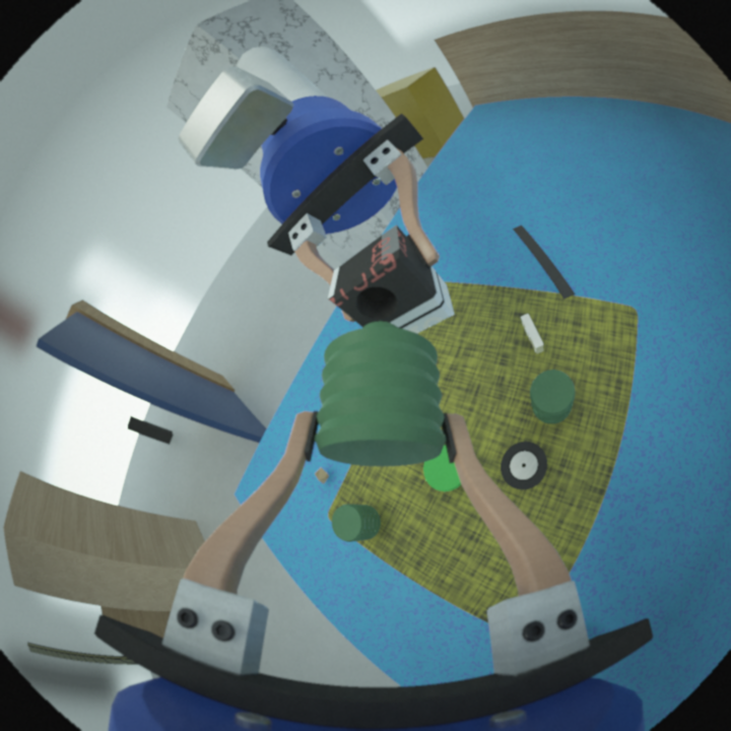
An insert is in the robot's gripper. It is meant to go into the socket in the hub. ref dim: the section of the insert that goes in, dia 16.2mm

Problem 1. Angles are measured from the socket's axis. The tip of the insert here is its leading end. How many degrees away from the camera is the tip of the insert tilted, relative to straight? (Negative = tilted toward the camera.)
-8°
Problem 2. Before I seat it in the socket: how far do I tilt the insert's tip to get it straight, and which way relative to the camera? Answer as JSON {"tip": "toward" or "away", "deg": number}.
{"tip": "away", "deg": 8}
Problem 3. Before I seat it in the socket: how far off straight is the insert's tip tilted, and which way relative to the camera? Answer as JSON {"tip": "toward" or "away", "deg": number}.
{"tip": "toward", "deg": 8}
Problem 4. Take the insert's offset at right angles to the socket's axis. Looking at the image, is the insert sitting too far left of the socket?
No
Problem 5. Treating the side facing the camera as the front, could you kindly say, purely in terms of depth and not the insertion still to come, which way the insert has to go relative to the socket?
Toward the front
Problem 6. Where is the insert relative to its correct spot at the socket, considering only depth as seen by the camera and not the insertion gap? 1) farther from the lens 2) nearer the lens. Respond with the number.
1
